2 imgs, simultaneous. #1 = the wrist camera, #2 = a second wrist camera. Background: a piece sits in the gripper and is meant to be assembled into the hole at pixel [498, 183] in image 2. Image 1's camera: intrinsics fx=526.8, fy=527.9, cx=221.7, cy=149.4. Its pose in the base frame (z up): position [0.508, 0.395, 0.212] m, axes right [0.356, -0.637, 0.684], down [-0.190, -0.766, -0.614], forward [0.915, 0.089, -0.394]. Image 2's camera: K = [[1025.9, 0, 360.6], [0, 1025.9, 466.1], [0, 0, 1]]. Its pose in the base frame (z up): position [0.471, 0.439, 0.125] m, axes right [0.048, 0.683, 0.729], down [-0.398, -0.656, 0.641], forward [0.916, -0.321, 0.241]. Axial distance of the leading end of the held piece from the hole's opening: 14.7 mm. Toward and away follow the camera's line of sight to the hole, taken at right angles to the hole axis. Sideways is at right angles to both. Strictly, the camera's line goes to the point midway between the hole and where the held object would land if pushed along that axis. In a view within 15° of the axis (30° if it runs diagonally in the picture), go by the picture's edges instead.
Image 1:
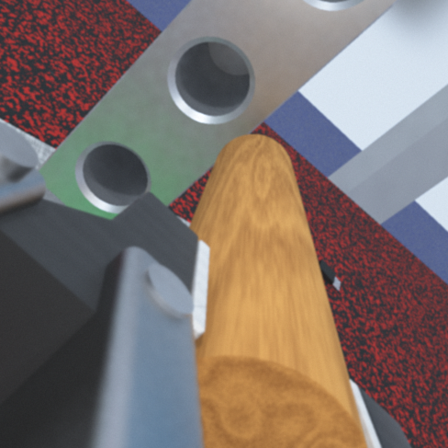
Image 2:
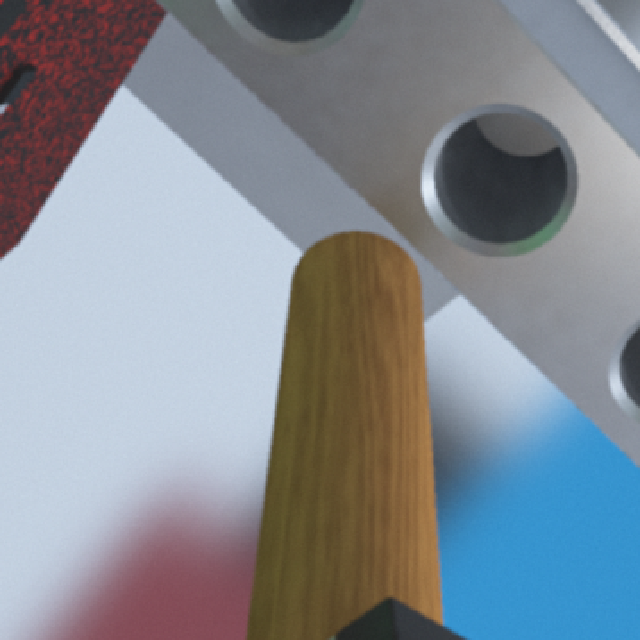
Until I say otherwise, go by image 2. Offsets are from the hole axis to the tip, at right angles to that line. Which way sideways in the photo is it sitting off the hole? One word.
left
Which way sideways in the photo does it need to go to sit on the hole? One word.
right
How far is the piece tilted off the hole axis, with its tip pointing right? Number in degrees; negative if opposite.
-13
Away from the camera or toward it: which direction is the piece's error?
Away from the camera.
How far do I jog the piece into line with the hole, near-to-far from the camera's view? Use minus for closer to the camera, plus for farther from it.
-24.6 mm
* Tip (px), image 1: [253, 173]
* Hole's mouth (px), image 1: [210, 81]
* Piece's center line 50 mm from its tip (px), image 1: [249, 226]
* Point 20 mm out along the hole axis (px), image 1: [197, 99]
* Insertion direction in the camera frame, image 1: [0.18, -0.38, 0.91]
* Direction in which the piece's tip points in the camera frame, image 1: [0.07, -0.19, 0.98]
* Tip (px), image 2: [356, 290]
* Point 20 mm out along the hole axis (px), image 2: [484, 223]
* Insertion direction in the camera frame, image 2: [0.22, -0.55, 0.80]
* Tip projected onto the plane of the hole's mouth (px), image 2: [373, 259]
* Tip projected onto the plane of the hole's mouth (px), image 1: [258, 154]
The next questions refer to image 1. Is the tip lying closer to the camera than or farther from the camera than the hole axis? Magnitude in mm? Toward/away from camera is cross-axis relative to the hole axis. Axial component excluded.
Farther, 15.9 mm
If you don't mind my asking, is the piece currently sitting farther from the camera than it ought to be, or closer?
farther
